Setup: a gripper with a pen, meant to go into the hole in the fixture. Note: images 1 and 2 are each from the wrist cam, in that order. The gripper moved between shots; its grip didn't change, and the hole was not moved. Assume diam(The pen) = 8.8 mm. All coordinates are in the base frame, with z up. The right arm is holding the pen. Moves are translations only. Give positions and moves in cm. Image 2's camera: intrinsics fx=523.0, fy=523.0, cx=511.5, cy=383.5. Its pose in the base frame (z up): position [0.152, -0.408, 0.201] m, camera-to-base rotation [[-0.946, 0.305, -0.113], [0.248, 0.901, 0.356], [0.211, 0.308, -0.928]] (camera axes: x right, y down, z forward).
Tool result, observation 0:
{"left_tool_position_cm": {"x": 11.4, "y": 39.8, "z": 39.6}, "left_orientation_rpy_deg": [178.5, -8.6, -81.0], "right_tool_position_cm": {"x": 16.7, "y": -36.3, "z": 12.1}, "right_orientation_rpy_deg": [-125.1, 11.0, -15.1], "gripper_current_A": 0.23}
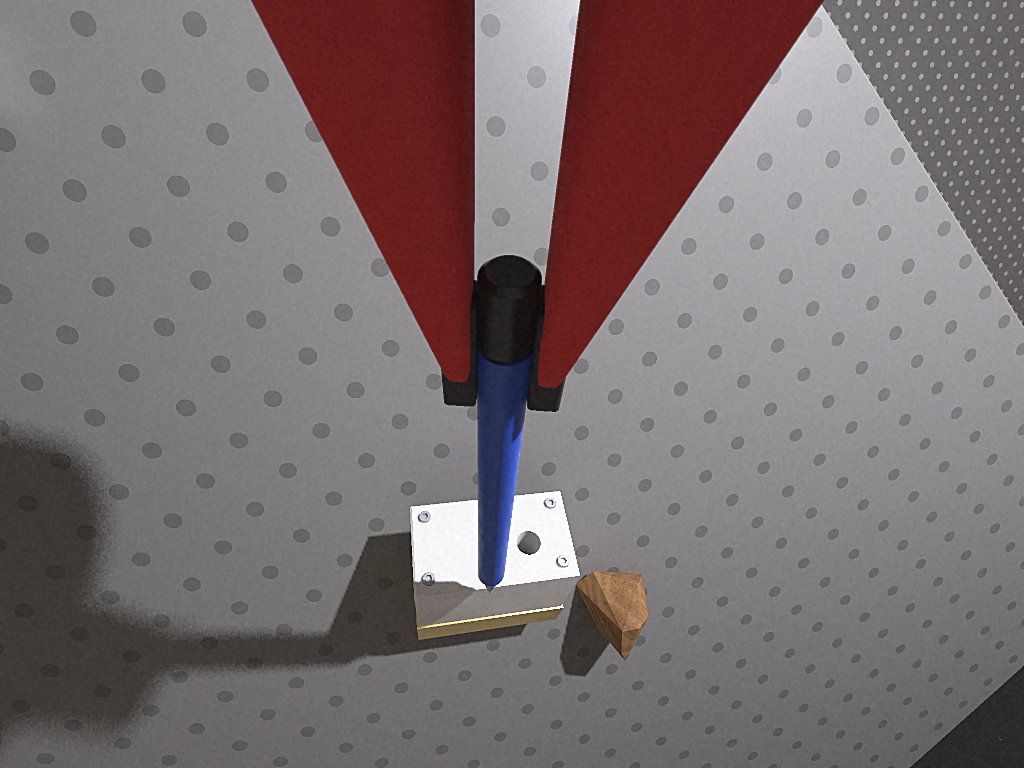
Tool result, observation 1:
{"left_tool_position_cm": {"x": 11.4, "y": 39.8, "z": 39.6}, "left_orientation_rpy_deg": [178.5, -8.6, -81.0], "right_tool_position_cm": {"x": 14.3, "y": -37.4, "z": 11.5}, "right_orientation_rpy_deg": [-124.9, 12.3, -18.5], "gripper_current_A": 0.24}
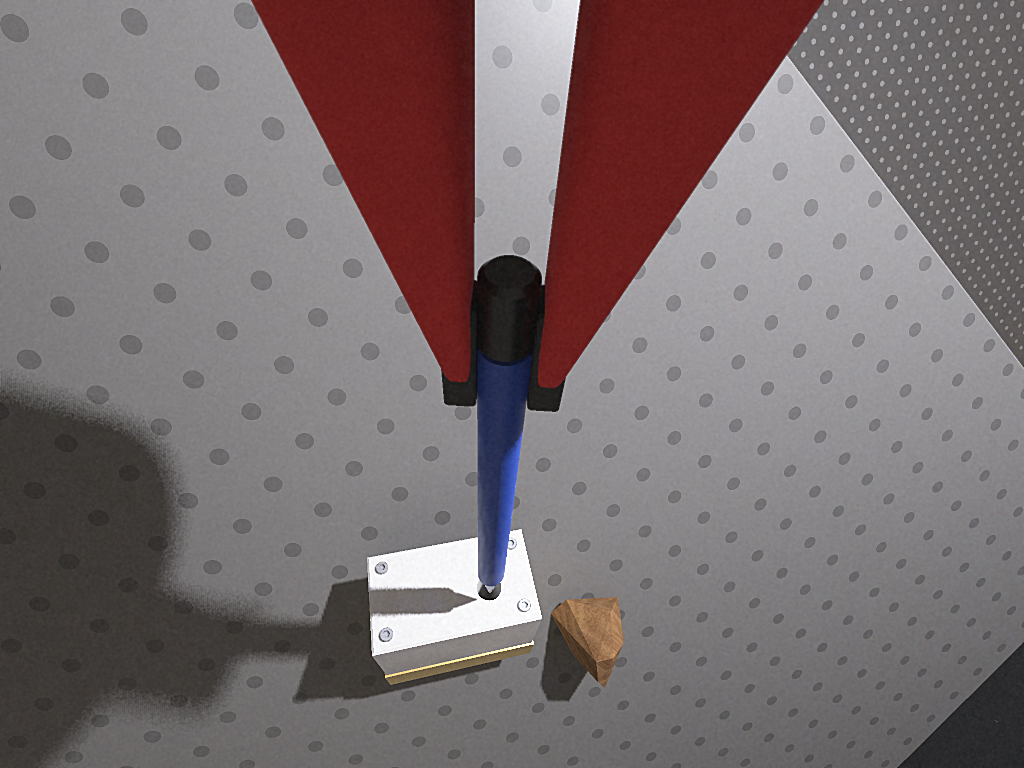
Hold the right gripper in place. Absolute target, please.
{"x": 14.3, "y": -37.4, "z": 11.5}
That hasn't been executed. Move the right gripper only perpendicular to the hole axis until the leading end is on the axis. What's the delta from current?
{"x": -0.1, "y": -0.2, "z": -0.3}
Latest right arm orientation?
[-124.9, 12.3, -18.5]
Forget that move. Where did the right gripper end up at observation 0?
{"x": 16.7, "y": -36.3, "z": 12.1}
